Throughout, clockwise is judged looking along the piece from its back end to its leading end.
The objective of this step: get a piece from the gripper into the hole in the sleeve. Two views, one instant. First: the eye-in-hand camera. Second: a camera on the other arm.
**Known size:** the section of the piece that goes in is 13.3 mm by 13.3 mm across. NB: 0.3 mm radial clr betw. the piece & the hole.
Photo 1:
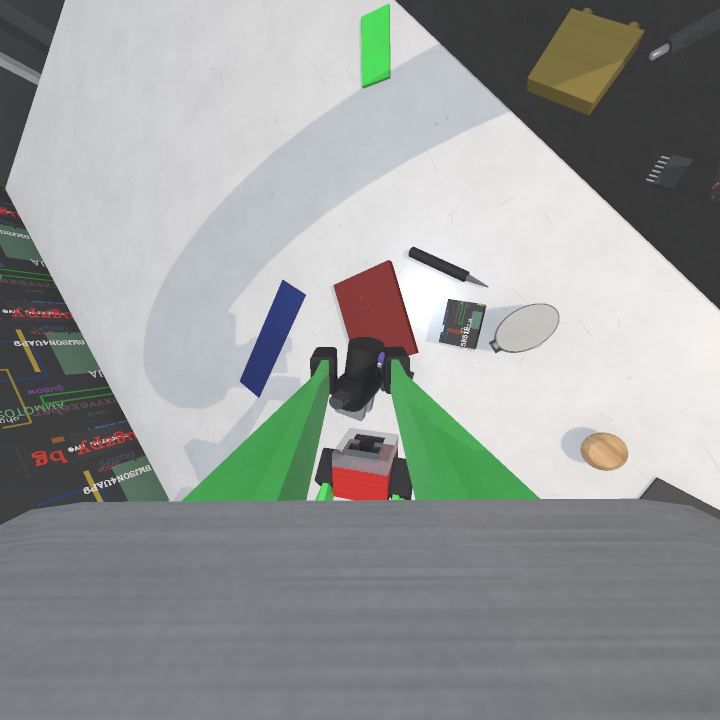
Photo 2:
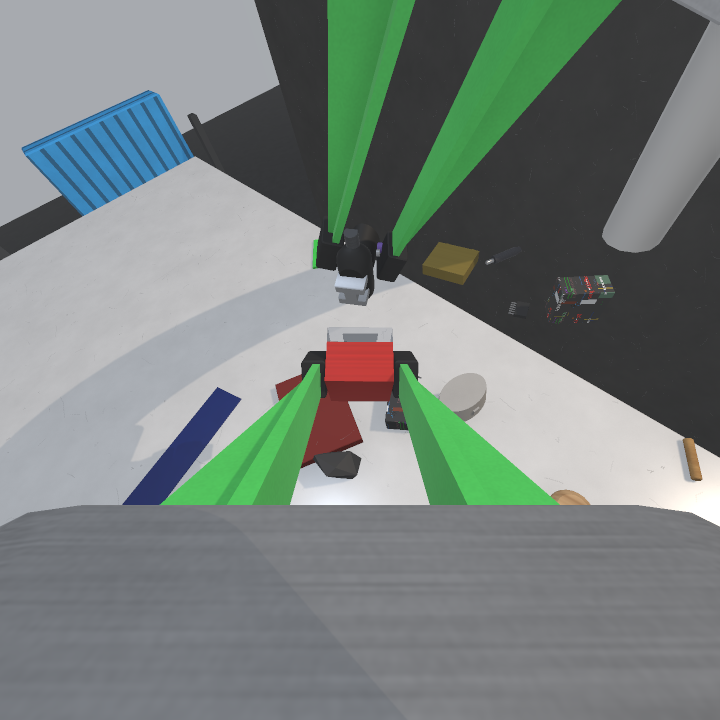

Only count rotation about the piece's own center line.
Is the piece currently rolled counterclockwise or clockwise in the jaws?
Clockwise
